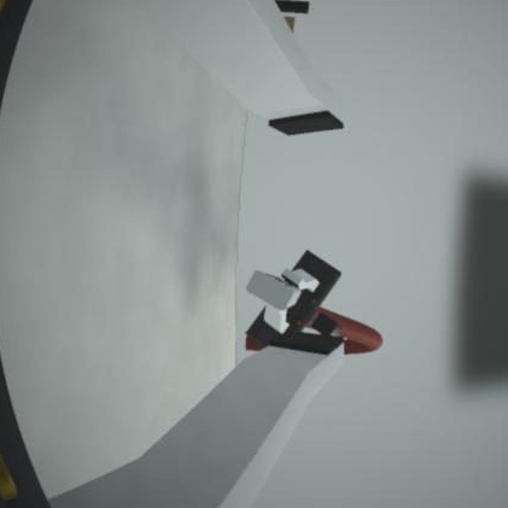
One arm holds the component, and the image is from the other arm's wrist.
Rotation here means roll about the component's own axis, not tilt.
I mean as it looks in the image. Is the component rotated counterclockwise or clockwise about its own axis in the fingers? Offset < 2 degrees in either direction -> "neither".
counterclockwise
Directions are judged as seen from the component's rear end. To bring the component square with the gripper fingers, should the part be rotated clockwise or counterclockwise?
counterclockwise
